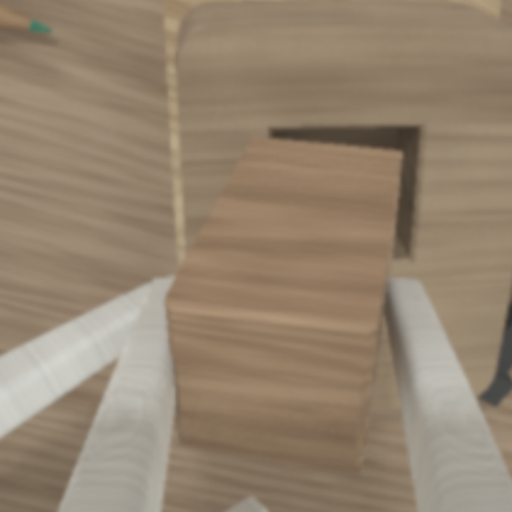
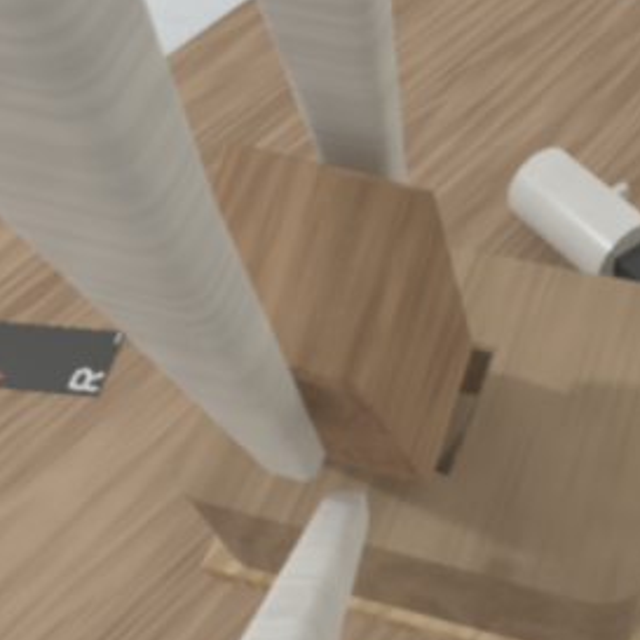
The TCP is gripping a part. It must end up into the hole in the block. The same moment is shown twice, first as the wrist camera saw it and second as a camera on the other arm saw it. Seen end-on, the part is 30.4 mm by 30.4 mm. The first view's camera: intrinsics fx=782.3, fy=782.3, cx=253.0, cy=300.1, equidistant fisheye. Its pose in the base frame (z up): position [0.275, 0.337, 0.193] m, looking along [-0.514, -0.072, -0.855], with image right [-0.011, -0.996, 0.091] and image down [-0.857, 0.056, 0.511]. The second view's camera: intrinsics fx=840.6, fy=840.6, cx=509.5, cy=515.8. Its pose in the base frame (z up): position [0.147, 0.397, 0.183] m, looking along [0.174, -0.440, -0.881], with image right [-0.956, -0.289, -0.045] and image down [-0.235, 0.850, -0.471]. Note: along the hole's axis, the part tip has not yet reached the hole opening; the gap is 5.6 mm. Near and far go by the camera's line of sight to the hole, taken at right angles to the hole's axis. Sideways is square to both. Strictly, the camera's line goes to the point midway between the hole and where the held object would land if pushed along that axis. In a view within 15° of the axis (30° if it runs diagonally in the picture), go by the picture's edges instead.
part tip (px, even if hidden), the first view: (324, 207)
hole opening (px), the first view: (346, 199)
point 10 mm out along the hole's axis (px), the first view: (355, 218)
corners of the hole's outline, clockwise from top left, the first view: (272, 131), (422, 128), (410, 260), (272, 267)
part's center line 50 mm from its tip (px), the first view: (279, 357)
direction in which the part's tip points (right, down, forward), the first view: [0.22, -0.57, 0.79]
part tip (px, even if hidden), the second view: (380, 397)
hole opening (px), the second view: (398, 392)
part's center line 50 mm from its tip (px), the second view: (311, 291)
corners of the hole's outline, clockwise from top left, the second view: (356, 320), (493, 349), (445, 472), (299, 437)
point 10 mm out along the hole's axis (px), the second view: (390, 362)
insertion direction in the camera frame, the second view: [0.05, 0.47, 0.88]
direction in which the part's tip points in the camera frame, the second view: [0.05, 0.17, 0.98]
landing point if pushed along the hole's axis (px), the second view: (385, 413)
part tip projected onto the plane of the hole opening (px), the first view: (320, 196)

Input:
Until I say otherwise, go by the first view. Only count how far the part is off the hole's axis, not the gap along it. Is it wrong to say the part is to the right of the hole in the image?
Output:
Yes

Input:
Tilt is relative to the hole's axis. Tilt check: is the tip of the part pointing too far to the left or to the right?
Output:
right

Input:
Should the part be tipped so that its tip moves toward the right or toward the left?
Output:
Its tip should move toward the left.

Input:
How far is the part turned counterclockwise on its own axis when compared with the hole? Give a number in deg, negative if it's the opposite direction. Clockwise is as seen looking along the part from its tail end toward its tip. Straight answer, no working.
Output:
0

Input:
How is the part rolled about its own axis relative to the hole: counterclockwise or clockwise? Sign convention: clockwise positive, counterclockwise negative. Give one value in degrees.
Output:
0

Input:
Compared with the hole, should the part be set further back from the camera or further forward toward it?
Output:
Further back
